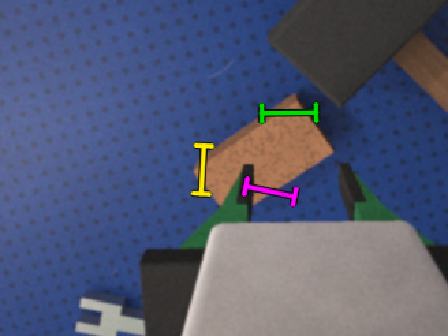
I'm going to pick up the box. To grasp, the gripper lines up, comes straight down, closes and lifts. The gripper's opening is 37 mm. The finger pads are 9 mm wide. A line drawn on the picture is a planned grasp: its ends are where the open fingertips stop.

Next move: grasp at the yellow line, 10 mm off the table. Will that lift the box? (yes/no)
no
